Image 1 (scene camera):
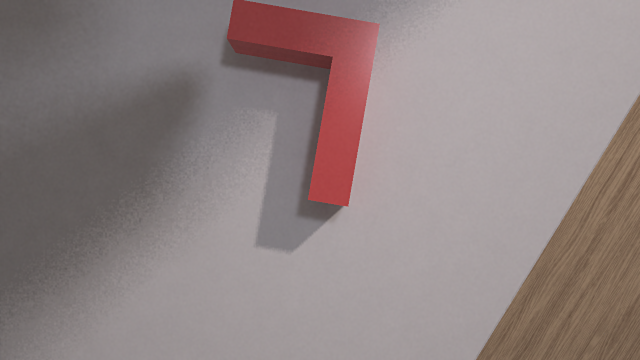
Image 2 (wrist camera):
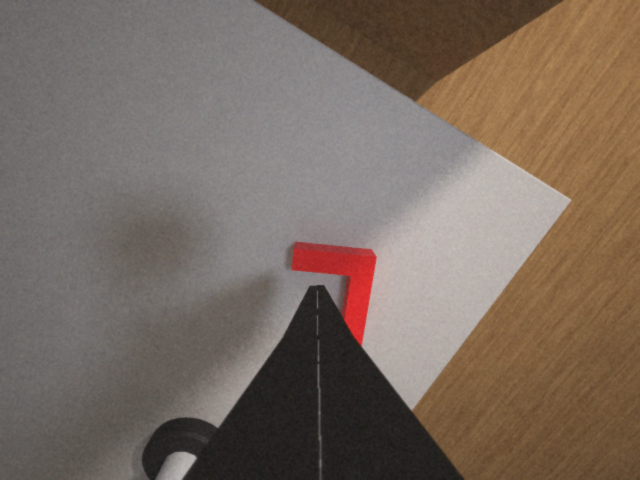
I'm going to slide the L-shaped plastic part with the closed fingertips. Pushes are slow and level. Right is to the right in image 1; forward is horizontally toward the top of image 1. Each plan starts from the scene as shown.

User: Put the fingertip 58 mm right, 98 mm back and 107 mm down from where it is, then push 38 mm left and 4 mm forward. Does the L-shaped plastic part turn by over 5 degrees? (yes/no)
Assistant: yes

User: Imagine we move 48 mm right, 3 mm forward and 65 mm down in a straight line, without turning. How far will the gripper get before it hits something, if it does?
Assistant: All the way

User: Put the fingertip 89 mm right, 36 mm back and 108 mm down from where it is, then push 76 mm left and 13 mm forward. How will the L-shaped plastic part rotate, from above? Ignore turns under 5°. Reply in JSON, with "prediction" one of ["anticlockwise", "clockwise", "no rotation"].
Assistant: {"prediction": "anticlockwise"}

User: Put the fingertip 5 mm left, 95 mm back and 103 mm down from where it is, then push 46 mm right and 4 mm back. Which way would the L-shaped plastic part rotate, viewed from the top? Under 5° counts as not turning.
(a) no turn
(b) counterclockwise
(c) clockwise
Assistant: b

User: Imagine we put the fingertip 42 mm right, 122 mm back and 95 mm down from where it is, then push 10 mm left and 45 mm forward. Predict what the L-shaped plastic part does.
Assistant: It slides along with almost no turn.

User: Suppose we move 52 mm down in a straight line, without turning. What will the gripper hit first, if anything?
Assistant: Nothing
